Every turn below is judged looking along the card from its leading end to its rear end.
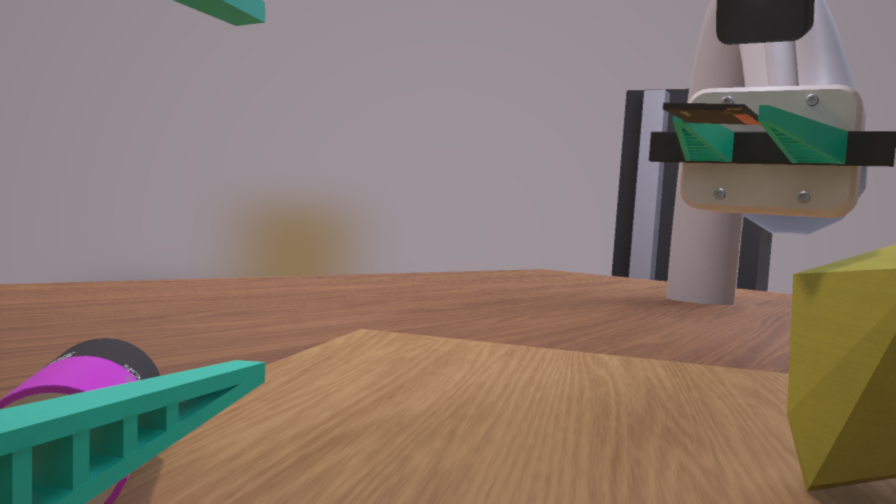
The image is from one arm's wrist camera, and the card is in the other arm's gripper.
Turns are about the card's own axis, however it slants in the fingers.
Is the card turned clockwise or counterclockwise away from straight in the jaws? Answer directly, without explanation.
clockwise
